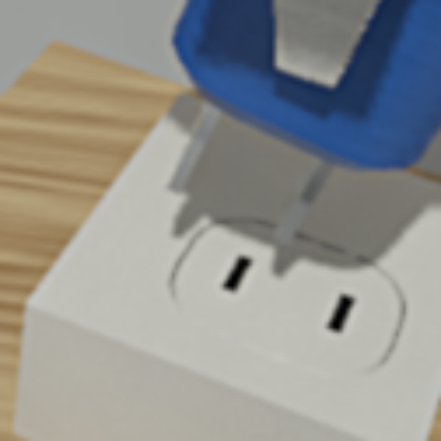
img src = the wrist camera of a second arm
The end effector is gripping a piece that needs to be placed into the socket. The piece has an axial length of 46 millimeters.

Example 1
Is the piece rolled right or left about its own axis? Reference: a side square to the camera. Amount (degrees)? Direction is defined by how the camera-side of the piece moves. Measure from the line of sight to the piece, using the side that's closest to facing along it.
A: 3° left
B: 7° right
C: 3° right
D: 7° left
B

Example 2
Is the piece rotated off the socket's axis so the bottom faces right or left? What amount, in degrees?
left, 13°

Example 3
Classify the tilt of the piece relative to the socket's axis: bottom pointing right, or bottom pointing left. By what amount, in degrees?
left, 13°

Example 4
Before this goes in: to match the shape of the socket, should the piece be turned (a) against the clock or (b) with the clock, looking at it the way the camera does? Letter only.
b

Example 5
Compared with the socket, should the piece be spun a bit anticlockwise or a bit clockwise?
clockwise

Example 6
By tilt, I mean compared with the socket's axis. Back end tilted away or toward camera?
away

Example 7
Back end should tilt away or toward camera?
toward

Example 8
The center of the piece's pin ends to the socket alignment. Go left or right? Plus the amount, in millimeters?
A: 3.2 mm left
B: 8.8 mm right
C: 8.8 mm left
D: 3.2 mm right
B

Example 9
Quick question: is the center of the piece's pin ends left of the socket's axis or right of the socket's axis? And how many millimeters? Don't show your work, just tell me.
left, 8.8 mm

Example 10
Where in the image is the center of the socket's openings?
(288, 293)

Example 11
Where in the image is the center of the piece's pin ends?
(229, 204)

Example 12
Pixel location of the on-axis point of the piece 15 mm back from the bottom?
(289, 95)

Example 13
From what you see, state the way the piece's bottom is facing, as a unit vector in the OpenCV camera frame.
[-0.37, 0.71, 0.60]

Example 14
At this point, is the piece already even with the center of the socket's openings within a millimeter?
no

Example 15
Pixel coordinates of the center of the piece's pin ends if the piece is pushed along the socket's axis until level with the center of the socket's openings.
(211, 283)

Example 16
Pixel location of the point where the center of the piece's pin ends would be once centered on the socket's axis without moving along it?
(311, 214)

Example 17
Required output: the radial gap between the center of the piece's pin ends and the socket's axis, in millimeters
9.0 mm
